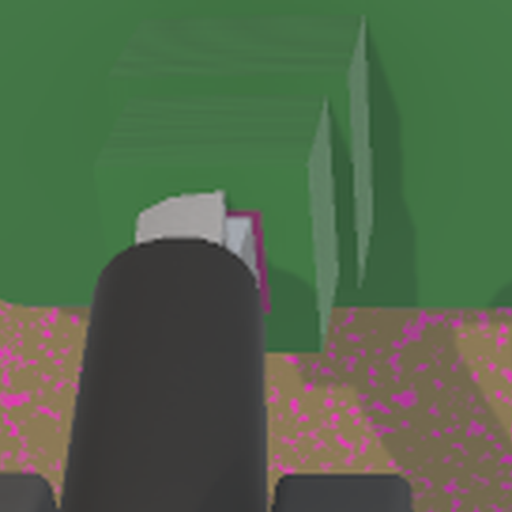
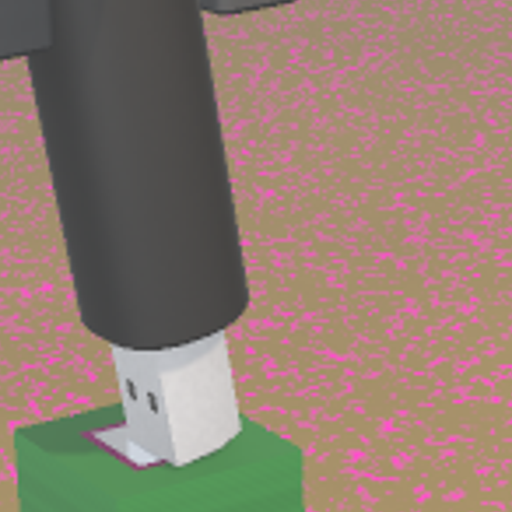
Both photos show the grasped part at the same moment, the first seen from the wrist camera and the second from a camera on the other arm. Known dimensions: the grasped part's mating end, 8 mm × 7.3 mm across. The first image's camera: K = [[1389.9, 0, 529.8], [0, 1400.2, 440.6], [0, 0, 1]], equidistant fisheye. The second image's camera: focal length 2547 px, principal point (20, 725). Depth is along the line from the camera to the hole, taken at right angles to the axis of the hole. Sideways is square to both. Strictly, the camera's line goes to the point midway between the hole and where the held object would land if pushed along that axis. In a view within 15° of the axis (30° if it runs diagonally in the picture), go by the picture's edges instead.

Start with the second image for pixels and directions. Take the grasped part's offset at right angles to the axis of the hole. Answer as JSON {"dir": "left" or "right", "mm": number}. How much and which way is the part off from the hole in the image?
{"dir": "right", "mm": 3}
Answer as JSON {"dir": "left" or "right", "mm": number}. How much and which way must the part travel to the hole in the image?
{"dir": "left", "mm": 3}
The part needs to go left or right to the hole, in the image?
Left
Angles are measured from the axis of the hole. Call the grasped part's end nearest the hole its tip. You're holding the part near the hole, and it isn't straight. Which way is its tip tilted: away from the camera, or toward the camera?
away
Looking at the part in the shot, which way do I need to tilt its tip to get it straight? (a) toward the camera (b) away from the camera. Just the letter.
a
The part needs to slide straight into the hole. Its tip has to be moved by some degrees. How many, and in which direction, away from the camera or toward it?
5 degrees, toward the camera.
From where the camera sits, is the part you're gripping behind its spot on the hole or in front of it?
In front
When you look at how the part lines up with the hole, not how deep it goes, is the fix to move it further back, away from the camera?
Yes
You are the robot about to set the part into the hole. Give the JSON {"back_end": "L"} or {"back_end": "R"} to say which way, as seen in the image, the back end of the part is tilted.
{"back_end": "L"}
